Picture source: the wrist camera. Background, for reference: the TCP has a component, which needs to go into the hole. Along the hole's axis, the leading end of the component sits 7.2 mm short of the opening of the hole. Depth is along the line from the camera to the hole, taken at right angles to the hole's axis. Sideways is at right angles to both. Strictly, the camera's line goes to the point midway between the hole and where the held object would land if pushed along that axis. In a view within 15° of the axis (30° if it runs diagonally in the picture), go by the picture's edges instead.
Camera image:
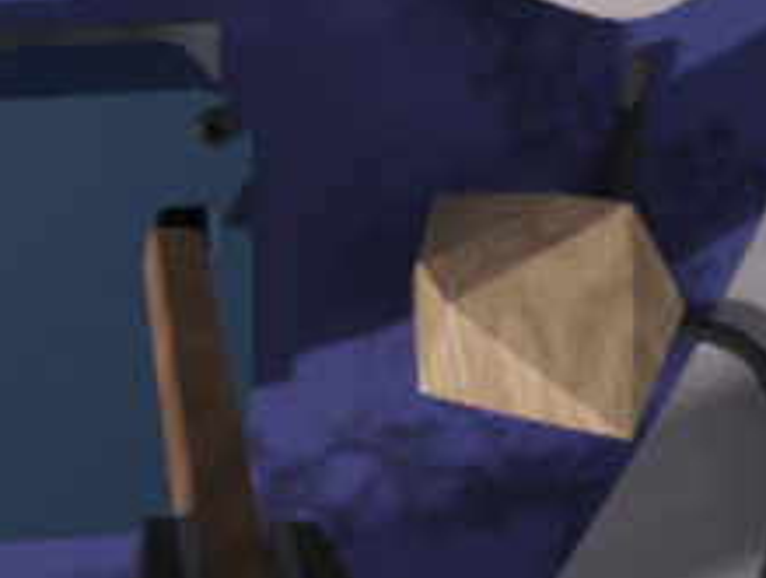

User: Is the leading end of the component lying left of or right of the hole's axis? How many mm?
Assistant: left, 2.5 mm
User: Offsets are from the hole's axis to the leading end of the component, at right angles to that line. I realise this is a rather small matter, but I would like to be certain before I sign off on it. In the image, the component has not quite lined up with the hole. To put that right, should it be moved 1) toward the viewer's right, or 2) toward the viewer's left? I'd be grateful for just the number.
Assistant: 1
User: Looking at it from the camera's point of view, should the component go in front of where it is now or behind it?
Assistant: behind
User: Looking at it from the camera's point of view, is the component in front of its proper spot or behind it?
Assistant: front
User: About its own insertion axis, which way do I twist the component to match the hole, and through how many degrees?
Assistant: Counterclockwise, through 8 degrees.
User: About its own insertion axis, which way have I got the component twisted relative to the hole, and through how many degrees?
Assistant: Clockwise, through 8 degrees.
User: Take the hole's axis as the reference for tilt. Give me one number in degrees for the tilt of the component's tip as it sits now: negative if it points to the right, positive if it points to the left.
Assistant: -8°
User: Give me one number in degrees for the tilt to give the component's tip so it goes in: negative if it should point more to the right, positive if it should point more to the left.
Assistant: +8°
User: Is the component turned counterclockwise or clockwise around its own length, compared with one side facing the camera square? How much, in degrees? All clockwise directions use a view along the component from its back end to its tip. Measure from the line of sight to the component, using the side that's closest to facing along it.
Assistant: clockwise, 17 deg
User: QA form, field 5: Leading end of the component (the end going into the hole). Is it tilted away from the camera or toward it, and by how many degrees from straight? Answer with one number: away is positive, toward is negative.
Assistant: -12°
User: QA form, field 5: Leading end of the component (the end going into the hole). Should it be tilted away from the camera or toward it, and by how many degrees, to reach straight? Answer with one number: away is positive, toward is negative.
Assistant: 12°
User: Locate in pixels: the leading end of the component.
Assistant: (173, 248)
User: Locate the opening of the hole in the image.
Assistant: (185, 232)
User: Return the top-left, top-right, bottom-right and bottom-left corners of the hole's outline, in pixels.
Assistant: (157, 208), (212, 204), (213, 256), (158, 260)
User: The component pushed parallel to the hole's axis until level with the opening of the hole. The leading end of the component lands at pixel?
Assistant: (165, 231)
